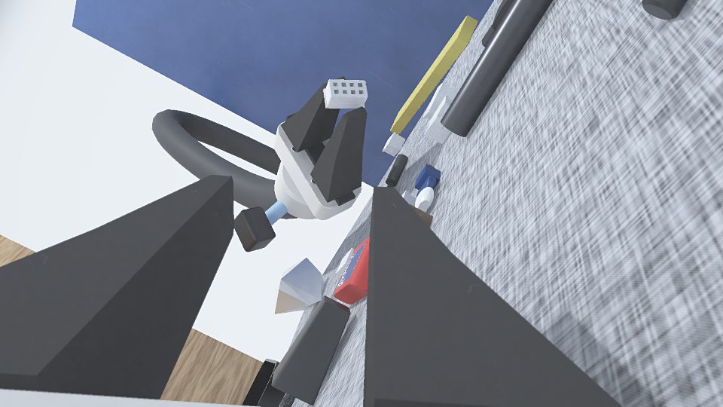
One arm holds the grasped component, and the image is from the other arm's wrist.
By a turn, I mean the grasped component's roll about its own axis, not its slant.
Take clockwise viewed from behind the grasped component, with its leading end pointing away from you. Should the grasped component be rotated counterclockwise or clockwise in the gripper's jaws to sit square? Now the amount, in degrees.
Clockwise, 23.7°

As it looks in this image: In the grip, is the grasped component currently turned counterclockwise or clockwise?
Clockwise

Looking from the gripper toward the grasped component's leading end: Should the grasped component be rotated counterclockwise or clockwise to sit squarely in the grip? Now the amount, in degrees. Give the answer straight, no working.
Clockwise, 23.7°

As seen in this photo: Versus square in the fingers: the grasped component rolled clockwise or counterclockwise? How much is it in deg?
Clockwise, 23.7°

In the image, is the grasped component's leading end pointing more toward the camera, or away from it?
Toward
